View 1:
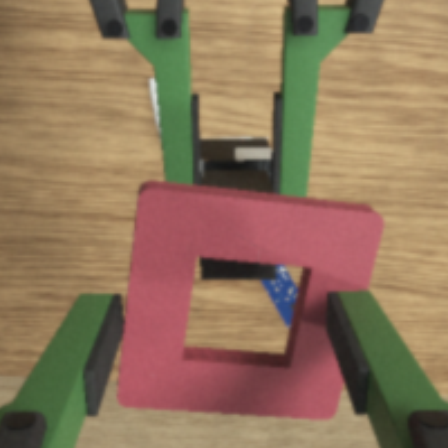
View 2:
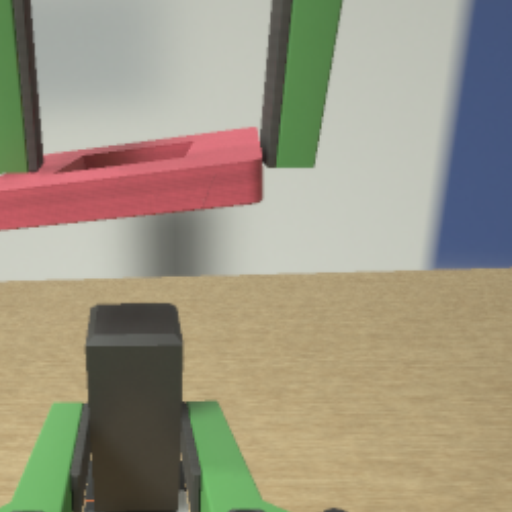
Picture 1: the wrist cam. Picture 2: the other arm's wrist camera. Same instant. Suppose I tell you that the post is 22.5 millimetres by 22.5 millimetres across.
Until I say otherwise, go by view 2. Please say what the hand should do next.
Swing the held object's tail end 7 deg right and 3 deg toward the camera, pivoting on its leading end. Twist it 9 deg counterclockwise, as seen from its tail end. Shift the held object 5 mm toward the camera. Then guide it straight on.

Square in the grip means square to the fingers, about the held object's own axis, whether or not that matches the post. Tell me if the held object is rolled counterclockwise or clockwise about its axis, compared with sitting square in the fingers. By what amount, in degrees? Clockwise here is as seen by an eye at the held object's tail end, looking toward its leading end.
9 deg clockwise

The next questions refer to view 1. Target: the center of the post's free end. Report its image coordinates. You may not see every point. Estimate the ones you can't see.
(238, 245)

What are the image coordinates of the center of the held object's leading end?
(241, 301)

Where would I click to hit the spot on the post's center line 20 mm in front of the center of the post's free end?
(240, 270)

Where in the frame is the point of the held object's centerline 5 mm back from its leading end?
(244, 310)

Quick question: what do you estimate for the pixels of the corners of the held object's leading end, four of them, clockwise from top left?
(139, 178), (376, 205), (326, 404), (116, 390)

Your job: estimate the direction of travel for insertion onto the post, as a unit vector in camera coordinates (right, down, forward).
[0.03, -0.34, 0.94]

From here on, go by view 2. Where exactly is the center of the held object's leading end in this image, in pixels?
(132, 190)

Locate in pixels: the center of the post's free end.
(133, 317)

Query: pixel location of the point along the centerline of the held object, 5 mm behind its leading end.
(129, 167)

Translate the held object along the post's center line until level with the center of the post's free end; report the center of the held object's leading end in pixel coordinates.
(133, 309)

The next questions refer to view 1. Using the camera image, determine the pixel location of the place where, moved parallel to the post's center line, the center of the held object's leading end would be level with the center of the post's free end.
(238, 262)

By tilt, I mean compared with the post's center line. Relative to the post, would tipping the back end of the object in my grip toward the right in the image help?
No

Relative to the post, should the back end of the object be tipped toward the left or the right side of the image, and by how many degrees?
Toward the left side, 7 degrees
